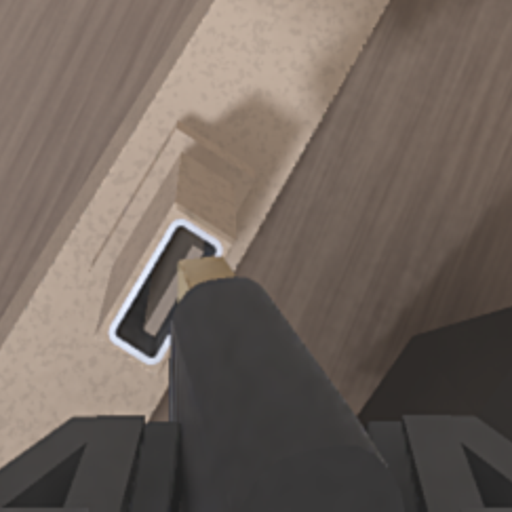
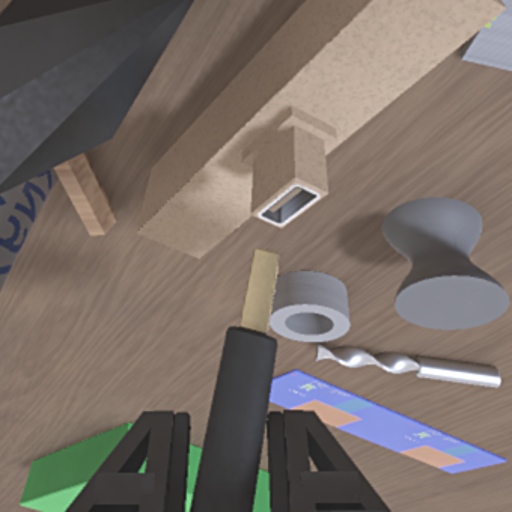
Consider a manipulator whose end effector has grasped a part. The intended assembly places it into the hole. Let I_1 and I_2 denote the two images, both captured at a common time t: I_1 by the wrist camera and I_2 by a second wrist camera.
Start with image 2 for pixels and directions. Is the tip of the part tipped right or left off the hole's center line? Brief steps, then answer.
Tip at (266, 258)
30 mm back along its center line: (227, 482)
If it were straight, that would be at (260, 484)
The difference has a component of 36.1 px left
At about 7.1 px/mm, that's 36.1 / 7.1 = 5.1 mm
Its tail end leans asin(5.1 / 30) = 10° that way, so its tip points right
=> right

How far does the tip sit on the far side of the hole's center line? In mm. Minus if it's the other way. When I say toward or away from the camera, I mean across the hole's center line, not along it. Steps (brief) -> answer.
Image 2: tip at (266, 258), hole at (288, 205)
Image 1: tip at (201, 333), hole at (166, 290)
Let g be the gap along the axis, d the offset away from image 2's camera, and s the offset to the right in image 2
s ≈ -4.0 mm
In image 2 it looks 9.0 mm out along the axis: 0.84 g + 0.54 d + 0.01 s = 9.0
In image 1 it looks 3.0 mm out along the axis: 0.5 g - 0.86 d + 0.13 s = 3.0
Solving: g = 9.7 mm, d = 1.6 mm
=> 1.6

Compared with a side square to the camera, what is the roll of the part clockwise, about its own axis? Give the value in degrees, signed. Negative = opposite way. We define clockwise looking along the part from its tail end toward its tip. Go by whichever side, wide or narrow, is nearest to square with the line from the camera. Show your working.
Across its tip, its midline runs from (254, 255) to (278, 261)
Square to the camera, that would run from (255, 255) to (278, 261)
So it's rolled about 2° counterclockwise
=> -2

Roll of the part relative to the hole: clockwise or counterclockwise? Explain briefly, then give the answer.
Across its tip, its midline runs from (254, 255) to (278, 261)
Matched to the hole, that would run from (256, 254) to (276, 262)
So it's rolled about 33° counterclockwise
=> counterclockwise

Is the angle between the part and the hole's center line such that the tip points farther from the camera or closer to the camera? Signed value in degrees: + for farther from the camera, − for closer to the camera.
-15

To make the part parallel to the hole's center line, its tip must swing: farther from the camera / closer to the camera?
farther

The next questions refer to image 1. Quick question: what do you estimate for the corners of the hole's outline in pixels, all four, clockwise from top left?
(178, 222), (219, 248), (153, 360), (112, 334)

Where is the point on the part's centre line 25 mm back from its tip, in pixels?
(257, 477)

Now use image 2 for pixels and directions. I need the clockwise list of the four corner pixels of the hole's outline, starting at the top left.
(259, 215), (296, 185), (318, 195), (280, 224)

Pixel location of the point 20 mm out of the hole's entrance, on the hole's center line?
(289, 317)

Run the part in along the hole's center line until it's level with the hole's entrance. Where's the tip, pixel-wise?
(268, 209)

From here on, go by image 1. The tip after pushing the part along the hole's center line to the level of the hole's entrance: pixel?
(203, 271)
